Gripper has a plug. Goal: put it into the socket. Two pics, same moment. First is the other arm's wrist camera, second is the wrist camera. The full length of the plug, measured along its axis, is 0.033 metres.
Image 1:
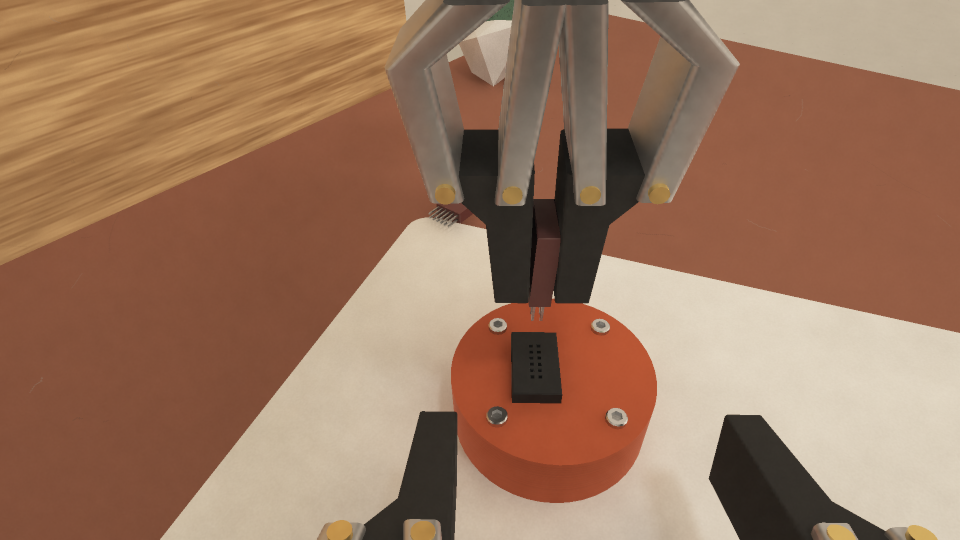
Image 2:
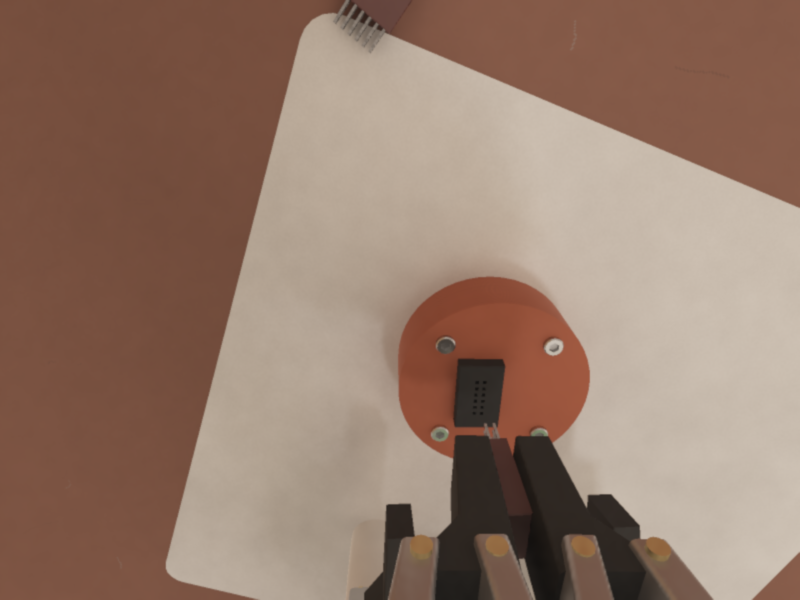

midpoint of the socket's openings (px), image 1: (535, 360)
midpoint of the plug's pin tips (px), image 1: (534, 303)
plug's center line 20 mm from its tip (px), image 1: (541, 255)
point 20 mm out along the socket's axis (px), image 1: (538, 319)
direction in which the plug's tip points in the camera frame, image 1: [-0.02, 0.71, 0.70]
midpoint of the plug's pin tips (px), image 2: (488, 440)
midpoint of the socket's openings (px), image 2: (479, 398)
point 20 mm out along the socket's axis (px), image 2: (489, 436)
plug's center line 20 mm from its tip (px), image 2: (504, 494)
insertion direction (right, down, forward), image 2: [-0.01, -0.42, 0.91]
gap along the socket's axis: 24.5 mm
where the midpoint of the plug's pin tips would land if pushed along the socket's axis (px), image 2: (476, 393)
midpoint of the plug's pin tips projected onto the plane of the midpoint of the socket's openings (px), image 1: (531, 355)
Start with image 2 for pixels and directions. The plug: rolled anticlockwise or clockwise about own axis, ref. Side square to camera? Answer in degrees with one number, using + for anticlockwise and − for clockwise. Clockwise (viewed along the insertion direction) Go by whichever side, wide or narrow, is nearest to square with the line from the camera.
-15.6
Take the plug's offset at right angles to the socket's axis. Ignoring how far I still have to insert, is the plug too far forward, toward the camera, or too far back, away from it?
It's too far forward.
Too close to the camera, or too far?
Too close.
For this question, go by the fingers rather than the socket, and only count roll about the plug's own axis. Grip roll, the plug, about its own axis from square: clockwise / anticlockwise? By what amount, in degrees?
2.5 deg anticlockwise
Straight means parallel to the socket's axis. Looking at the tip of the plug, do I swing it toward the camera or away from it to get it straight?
Away
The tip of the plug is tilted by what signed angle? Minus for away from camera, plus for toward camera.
+3.3°
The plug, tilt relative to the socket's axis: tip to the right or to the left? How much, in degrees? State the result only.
1.8 deg left
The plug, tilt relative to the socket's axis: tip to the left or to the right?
left
